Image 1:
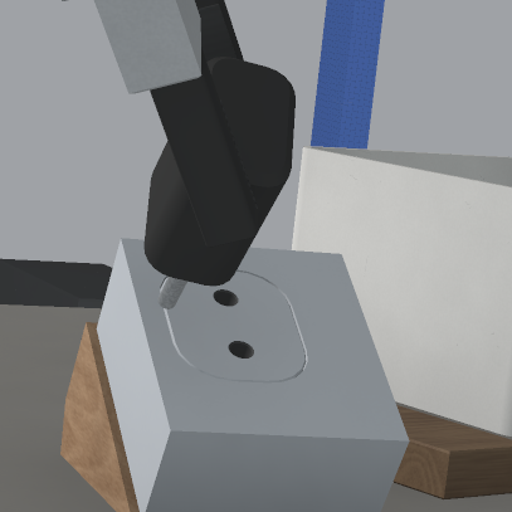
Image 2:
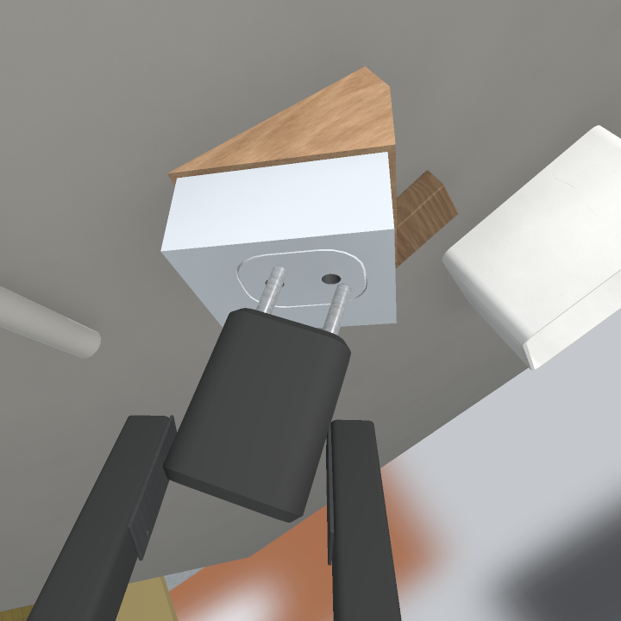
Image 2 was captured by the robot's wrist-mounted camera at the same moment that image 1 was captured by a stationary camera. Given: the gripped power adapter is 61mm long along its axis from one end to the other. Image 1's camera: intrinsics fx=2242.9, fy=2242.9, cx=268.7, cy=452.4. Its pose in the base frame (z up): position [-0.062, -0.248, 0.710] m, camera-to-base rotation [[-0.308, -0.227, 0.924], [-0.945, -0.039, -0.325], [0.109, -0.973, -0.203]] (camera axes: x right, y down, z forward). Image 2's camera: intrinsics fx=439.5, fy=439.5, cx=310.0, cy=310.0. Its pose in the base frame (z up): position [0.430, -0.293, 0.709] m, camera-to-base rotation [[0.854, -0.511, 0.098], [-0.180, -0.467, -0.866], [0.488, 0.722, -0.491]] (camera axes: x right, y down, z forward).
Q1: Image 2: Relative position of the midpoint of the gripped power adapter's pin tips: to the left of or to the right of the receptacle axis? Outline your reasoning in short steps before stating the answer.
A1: Leading end at (312, 277), receptacle at (302, 281)
Gap along the axis ≈ 9.9 mm
Pushed straight in, it lands at (313, 249)
Its miss has a component of 9.6 px to the right
Scale that way ≈ 3.21 px/mm
Offset = 9.6 / 3.21 = 3.0 mm
Answer: right

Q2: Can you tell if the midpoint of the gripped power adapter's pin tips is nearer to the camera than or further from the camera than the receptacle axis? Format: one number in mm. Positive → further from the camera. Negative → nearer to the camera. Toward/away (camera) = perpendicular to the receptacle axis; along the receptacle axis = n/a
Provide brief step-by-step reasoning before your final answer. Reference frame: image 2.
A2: Image 2: leading end at (312, 277), receptacle at (302, 281)
Image 1: leading end at (169, 269), receptacle at (233, 323)
Let g be the gap along the axis, d the offset away from image 2's camera, and s the offset to the right in image 2
s ≈ 3.0 mm
In image 2 it looks -1.2 mm out along the axis: 0.85 g + 0.53 d - 0.01 s = -1.2
In image 1 it looks -18.4 mm across the axis (right is positive): 0.98 d - 0.19 s = -18.4
Solving: g = 10.0 mm, d = -18.2 mm
Answer: -18.2

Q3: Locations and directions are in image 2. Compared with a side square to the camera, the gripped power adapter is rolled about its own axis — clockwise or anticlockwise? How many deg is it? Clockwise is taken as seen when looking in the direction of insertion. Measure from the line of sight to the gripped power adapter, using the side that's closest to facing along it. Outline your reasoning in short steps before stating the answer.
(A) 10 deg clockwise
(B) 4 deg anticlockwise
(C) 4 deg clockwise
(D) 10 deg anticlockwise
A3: Across its leading end, its midline runs from (274, 266) to (352, 288)
Square to the camera, that would run from (274, 263) to (351, 291)
So it's rolled about 10° anticlockwise
Answer: D

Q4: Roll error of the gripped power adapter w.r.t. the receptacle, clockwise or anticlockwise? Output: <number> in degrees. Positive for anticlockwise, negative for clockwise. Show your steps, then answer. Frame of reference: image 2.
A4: Across its leading end, its midline runs from (274, 266) to (352, 288)
Matched to the receptacle, that would run from (275, 270) to (352, 284)
So it's rolled about 11° clockwise
Answer: -11

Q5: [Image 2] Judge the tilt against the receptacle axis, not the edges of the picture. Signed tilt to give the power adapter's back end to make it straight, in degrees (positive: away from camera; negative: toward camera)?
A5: -4°

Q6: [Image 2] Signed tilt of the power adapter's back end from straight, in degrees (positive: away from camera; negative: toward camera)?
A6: +4°
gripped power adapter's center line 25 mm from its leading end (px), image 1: (199, 209)
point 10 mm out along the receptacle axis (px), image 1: (243, 291)
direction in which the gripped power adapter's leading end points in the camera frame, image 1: [-0.32, 0.48, 0.82]
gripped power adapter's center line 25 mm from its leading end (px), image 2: (283, 358)
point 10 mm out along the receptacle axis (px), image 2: (301, 308)
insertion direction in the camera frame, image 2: [0.02, -0.88, 0.47]
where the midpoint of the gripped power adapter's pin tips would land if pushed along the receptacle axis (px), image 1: (160, 301)

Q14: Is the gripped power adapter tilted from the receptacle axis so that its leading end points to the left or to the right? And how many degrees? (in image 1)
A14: 7 deg left
